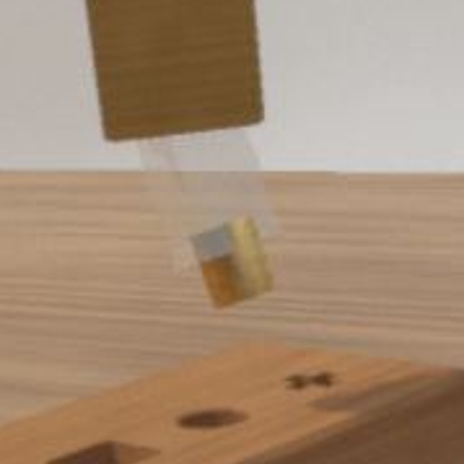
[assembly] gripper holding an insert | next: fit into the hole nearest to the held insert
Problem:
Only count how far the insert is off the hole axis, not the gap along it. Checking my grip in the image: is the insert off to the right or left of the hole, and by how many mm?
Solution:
Right, 5 mm
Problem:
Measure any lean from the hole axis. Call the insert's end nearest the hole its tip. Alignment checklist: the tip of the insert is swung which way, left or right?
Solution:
right
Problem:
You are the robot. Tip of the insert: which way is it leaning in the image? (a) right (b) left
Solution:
a
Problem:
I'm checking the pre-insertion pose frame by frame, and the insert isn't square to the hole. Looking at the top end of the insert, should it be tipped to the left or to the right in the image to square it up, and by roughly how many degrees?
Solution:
To the right, about 13°
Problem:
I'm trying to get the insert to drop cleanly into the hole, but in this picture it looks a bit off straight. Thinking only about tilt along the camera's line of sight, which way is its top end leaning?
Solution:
Away from the camera
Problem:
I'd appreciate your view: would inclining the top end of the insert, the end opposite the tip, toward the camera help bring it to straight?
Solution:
Yes
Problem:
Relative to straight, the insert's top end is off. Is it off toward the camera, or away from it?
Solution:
away
